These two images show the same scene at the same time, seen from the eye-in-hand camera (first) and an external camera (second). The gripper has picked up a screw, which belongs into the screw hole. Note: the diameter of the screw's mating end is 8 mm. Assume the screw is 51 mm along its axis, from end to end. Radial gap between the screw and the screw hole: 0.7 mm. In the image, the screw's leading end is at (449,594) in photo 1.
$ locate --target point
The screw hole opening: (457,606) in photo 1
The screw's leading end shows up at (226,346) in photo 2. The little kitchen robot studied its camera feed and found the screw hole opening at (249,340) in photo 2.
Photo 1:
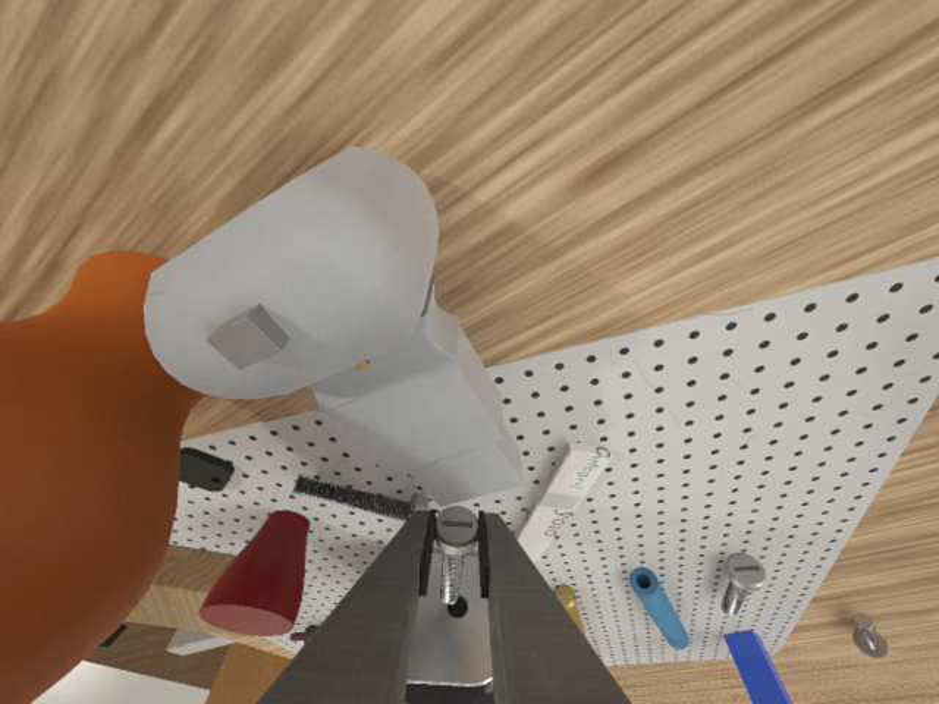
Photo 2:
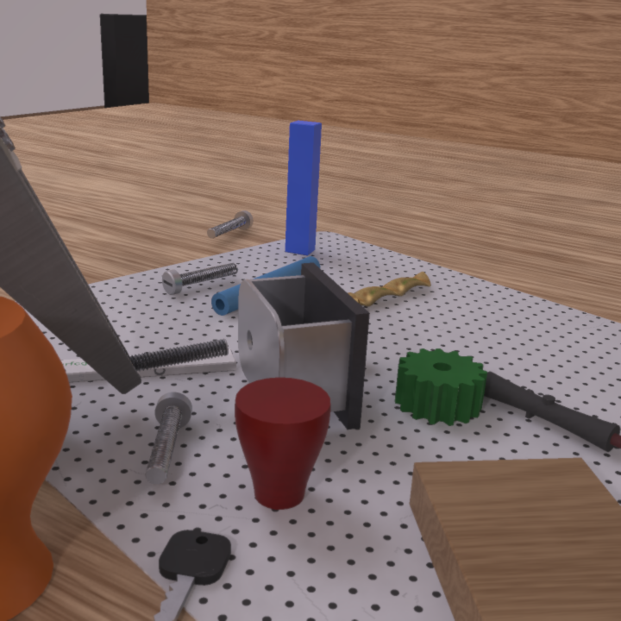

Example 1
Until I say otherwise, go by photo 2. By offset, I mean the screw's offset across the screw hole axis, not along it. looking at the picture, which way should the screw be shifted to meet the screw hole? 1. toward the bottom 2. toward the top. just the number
2
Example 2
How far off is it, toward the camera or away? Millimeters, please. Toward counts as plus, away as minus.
+4.1 mm
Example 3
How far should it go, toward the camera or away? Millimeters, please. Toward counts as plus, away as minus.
-4.1 mm
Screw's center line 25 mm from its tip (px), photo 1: (452,563)
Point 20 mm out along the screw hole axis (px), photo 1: (462,587)
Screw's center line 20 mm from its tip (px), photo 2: (182,354)
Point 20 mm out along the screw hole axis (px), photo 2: (206,344)
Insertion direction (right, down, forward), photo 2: [0.94, -0.09, 0.34]
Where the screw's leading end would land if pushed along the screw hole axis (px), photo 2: (252,344)
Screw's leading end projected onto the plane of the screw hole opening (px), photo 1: (447,605)
